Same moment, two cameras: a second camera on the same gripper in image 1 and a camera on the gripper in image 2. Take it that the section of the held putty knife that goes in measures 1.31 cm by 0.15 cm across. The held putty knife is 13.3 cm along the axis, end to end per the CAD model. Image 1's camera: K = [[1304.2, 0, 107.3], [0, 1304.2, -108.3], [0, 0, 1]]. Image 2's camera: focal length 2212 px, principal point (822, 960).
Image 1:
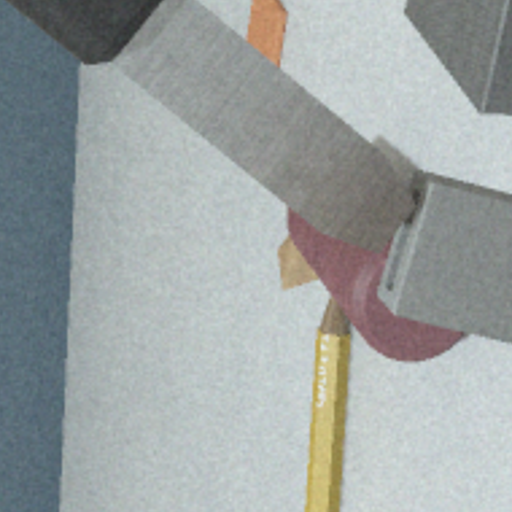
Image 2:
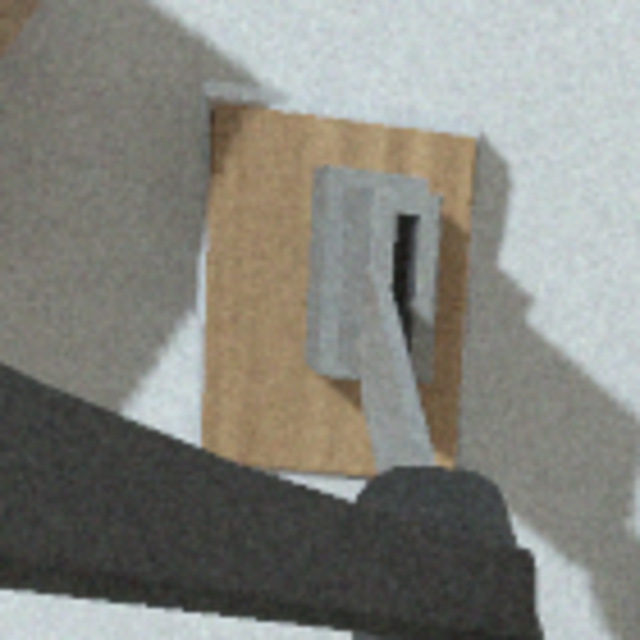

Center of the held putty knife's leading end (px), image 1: (396, 229)
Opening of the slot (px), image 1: (402, 239)
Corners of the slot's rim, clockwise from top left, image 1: (414, 187), (420, 193), (390, 292), (385, 286)
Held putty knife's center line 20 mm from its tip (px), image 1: (282, 136)
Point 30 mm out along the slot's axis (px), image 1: (192, 186)
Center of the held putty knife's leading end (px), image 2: (366, 305)
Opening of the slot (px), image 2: (403, 286)
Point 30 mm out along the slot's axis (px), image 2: (446, 300)
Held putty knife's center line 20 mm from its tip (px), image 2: (389, 404)
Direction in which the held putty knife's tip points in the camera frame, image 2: [-0.25, -0.67, 0.70]
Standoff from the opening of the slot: 3.0 mm
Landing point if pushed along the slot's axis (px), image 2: (363, 304)
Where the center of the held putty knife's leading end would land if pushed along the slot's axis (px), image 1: (417, 234)
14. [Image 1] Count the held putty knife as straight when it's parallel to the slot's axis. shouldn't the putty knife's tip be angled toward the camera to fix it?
yes
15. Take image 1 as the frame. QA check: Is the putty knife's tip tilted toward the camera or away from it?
The tip is tilted 4° away from the camera.
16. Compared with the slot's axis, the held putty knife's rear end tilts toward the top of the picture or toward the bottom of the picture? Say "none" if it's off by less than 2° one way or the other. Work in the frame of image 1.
Up
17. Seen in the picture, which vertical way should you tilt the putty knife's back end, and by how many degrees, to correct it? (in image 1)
Down, 23°
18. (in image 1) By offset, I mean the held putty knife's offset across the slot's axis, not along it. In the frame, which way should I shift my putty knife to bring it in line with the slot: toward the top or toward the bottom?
bottom
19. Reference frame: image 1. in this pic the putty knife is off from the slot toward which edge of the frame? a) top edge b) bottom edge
a
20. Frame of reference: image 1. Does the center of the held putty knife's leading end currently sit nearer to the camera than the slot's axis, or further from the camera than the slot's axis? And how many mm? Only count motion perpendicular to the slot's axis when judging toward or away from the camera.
4.3 mm nearer
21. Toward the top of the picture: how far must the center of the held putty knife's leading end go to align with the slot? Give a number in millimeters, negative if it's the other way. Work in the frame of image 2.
+1.6
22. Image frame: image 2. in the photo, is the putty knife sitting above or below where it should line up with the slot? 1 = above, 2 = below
2
